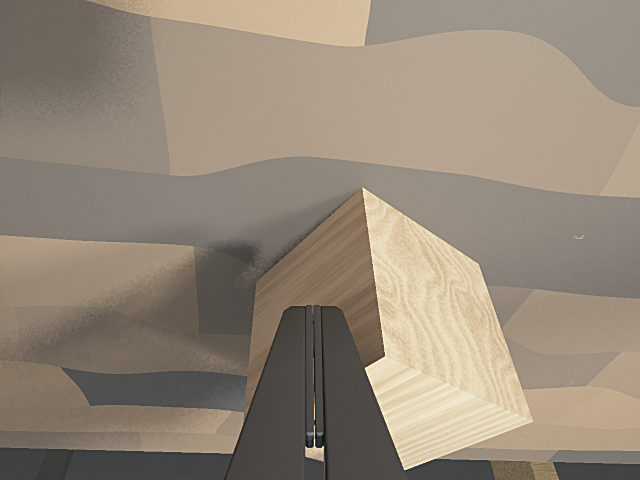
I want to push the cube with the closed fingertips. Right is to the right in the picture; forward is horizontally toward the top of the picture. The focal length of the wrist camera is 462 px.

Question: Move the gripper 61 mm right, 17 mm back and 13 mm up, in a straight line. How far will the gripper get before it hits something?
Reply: About 3 mm
